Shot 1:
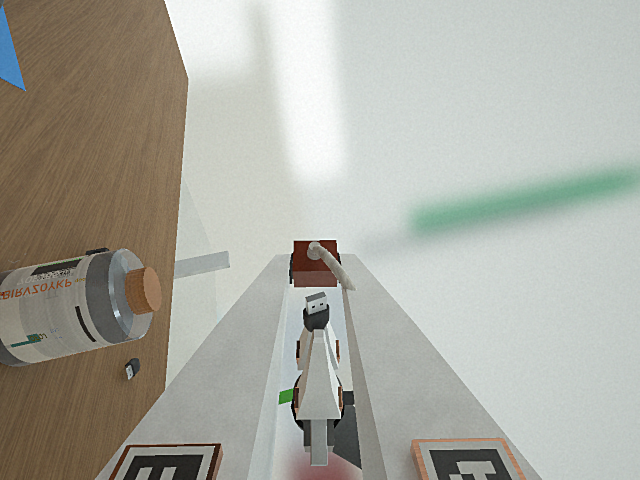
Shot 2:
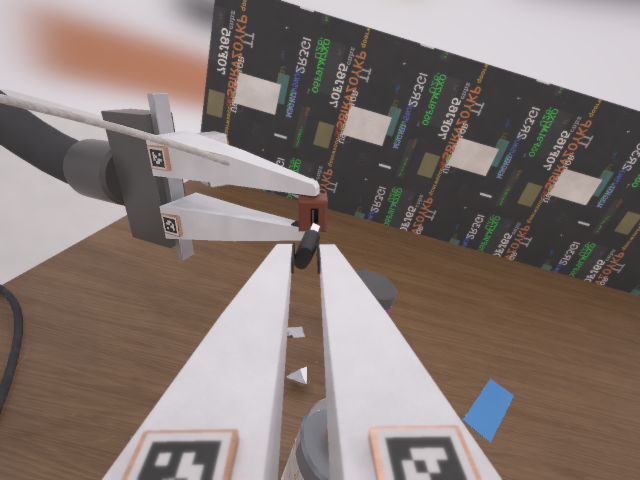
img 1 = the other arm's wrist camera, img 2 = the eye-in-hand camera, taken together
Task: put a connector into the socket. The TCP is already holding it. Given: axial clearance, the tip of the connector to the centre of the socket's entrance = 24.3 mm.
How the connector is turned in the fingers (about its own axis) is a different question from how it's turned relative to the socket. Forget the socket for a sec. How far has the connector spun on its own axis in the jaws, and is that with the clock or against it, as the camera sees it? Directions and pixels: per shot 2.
21.0 degrees with the clock
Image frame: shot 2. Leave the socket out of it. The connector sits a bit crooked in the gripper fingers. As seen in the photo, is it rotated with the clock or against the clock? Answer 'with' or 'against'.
with
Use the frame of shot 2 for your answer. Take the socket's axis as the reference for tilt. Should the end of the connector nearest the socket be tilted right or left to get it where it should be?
left
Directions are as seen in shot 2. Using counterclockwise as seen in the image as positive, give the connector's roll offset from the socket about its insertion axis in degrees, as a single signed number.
-21.0
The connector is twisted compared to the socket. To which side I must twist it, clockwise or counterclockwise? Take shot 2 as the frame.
Counterclockwise
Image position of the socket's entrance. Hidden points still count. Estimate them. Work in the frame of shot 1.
(315,271)
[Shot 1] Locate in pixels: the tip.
(316,296)
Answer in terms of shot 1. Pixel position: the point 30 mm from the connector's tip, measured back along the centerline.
(316,326)
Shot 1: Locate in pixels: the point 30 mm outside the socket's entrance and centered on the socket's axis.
(315,298)
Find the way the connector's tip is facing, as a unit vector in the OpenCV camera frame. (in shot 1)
[0.00, -0.75, -0.66]
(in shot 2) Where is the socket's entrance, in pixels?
(314,217)
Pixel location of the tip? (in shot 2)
(312,233)
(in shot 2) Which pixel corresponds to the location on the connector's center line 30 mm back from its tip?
(303,258)
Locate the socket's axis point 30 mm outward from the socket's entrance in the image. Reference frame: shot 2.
(315,238)
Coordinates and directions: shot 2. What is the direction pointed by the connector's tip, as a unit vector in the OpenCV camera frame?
[0.14, -0.43, 0.89]
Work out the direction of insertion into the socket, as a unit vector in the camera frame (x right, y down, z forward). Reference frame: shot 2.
[-0.03, -0.45, 0.89]
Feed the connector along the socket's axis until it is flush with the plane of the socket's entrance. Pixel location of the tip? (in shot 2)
(312,216)
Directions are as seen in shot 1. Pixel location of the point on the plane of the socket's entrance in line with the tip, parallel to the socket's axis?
(315,273)
